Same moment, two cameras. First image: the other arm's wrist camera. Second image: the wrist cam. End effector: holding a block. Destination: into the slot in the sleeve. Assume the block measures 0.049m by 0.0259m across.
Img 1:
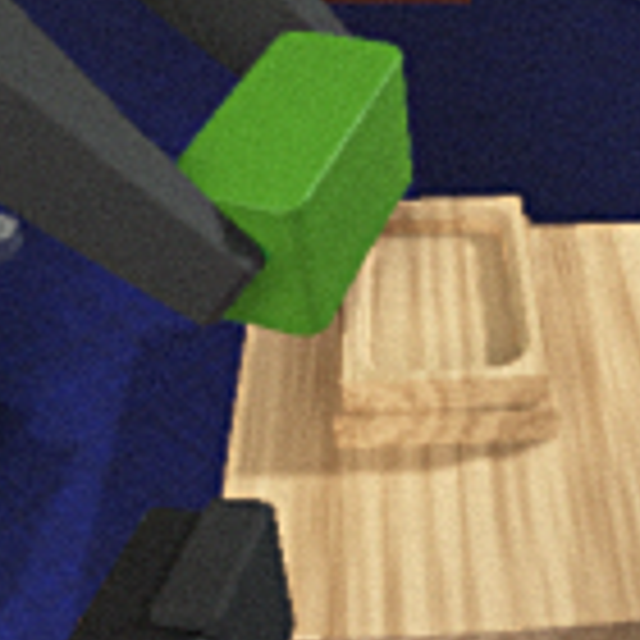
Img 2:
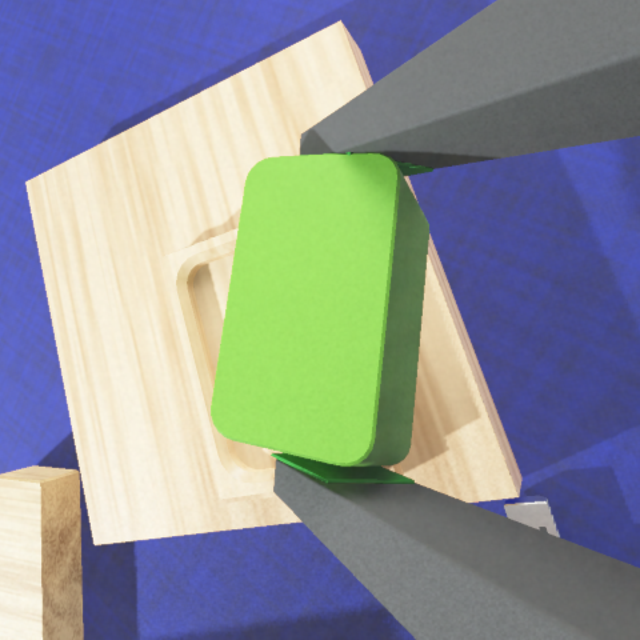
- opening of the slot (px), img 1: [439, 279]
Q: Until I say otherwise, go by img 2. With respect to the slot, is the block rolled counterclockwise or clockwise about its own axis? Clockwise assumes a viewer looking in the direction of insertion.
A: clockwise
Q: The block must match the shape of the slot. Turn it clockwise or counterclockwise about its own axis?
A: counterclockwise
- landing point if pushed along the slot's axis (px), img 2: [361, 327]
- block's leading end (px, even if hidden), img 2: [348, 326]
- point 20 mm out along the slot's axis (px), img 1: [437, 191]
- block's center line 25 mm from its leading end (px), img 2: [310, 301]
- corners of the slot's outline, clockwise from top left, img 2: [178, 268], [280, 231], [349, 458], [231, 477]
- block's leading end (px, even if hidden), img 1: [310, 236]
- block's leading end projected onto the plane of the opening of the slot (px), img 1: [314, 283]
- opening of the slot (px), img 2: [255, 354]
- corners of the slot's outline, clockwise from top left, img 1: [371, 212], [500, 208], [521, 359], [366, 365]
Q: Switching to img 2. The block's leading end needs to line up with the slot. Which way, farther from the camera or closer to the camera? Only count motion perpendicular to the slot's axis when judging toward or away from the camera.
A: farther
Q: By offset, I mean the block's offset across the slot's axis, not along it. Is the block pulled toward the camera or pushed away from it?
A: pulled
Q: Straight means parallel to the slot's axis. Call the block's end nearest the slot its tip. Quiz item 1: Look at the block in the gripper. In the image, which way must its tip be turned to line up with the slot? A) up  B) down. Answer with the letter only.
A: A
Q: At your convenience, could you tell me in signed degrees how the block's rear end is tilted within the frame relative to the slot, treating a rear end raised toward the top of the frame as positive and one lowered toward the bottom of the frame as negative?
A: +9°
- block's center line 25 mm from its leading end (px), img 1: [292, 130]
